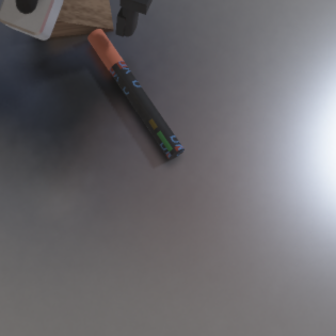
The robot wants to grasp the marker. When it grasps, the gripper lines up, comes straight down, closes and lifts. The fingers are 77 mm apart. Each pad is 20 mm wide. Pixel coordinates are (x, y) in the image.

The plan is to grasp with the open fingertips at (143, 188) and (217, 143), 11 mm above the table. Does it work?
No
